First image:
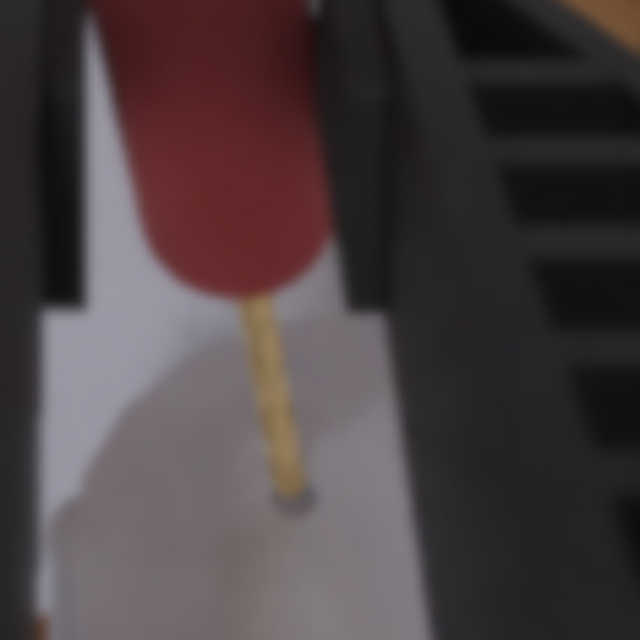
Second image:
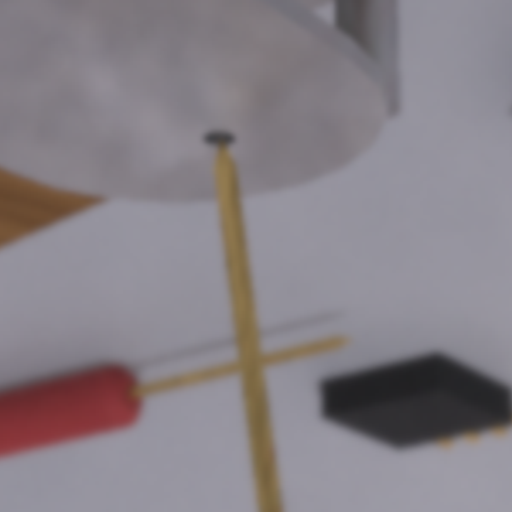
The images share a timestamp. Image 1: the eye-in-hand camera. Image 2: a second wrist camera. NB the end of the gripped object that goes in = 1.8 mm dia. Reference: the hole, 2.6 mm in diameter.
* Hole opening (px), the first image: (294, 497)
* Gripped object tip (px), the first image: (291, 497)
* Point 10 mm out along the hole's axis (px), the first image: (300, 393)
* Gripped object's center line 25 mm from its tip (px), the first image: (260, 330)
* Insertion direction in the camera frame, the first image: [0.03, 0.76, 0.65]
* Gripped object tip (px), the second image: (221, 140)
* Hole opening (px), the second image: (219, 138)
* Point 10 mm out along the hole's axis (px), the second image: (220, 259)
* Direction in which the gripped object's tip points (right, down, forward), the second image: [-0.14, -0.88, 0.46]
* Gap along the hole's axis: 0.2 mm
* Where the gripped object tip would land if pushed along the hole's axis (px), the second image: (221, 137)
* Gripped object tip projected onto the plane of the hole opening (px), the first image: (291, 498)
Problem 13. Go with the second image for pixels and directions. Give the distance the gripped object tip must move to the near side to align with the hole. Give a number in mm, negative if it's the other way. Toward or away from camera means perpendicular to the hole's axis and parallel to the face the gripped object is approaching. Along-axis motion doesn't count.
-0.1
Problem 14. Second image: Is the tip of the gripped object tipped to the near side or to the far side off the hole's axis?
Far side
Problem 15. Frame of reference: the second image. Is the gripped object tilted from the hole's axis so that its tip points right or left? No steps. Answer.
Left
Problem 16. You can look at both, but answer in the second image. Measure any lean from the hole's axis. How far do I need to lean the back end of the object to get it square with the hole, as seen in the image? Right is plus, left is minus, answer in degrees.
-6°
